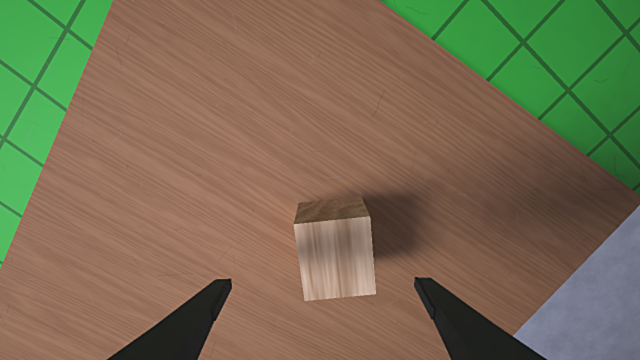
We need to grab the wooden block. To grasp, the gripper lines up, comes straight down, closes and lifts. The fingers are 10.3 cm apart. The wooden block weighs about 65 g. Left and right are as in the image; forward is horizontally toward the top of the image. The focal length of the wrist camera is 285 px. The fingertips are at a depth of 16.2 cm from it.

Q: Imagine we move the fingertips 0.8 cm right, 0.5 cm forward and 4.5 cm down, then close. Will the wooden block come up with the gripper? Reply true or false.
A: true

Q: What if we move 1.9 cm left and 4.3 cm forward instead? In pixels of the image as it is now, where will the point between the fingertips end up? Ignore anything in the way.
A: [287, 210]

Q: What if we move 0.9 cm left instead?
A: [306, 282]
